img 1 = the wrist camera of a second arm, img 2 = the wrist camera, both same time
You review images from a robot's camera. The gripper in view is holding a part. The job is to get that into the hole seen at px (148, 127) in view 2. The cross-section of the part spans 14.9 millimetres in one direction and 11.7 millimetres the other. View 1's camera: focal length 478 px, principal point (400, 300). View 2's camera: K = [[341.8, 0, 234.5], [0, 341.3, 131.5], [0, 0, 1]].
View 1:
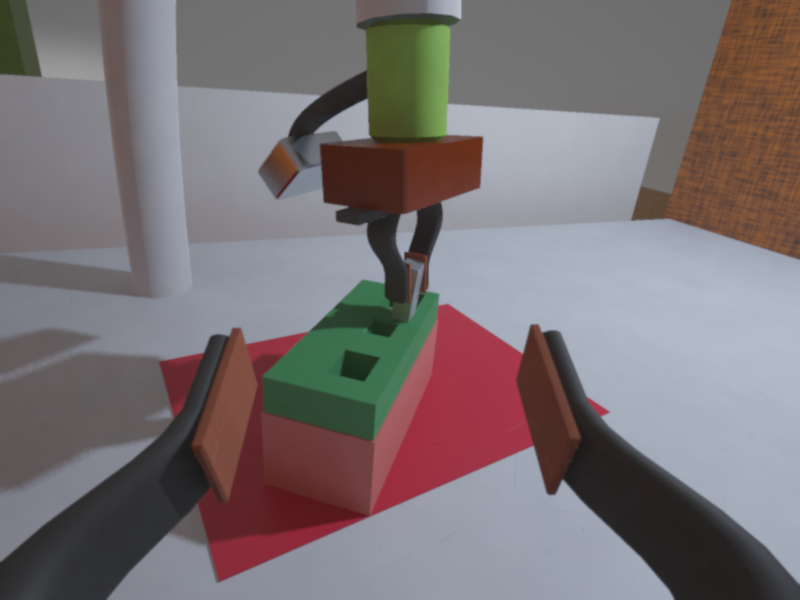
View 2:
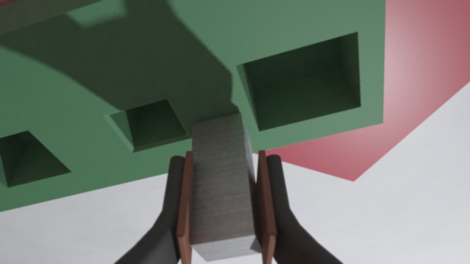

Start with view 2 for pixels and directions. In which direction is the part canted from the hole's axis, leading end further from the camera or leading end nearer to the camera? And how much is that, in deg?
nearer, 5 degrees
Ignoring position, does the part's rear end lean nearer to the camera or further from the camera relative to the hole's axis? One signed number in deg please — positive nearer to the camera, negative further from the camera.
-5
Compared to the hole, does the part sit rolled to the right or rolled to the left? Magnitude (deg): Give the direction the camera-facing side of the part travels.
right, 2 degrees
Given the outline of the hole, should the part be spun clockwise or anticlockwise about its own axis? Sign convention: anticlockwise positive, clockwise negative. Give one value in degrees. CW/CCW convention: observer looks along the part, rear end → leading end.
+2
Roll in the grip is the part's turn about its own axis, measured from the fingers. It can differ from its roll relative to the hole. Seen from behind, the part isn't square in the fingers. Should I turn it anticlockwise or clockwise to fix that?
clockwise
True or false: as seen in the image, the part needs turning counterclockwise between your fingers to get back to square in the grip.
False
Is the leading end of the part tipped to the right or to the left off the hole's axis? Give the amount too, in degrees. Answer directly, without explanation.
left, 2 degrees
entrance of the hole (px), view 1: (381, 327)
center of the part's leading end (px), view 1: (403, 315)
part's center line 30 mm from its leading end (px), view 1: (410, 273)
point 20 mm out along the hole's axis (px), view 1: (383, 298)
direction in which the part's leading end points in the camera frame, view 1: [-0.16, 0.88, 0.44]
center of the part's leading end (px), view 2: (222, 130)
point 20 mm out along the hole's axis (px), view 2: (139, 181)
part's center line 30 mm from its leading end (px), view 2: (227, 223)
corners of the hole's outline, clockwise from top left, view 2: (107, 117), (166, 101), (187, 136), (133, 150)
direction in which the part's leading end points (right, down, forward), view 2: [-0.07, -0.77, 0.64]
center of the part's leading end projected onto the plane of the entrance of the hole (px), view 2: (222, 129)
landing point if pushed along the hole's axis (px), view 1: (403, 316)
